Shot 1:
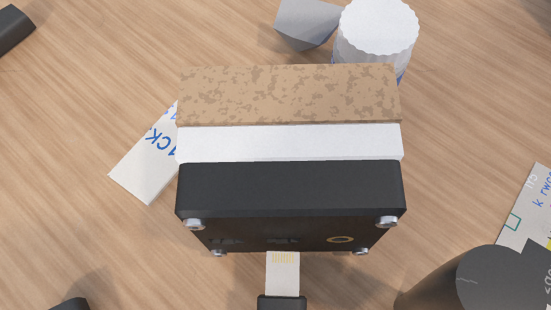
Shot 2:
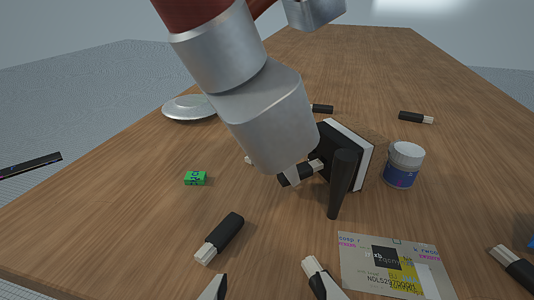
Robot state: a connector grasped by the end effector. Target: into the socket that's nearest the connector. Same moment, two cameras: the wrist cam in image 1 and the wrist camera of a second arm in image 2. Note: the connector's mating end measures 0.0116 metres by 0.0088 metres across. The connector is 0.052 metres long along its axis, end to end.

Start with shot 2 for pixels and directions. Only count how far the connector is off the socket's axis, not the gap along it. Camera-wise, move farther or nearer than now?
Nearer

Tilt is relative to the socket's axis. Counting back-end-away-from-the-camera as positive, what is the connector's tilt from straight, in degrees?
7 degrees

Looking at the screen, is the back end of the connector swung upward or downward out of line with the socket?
downward

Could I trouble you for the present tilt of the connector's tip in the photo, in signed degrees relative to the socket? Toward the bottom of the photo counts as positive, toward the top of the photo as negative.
-4°

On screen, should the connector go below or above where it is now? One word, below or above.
above

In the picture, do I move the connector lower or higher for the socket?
Move it higher in the picture.
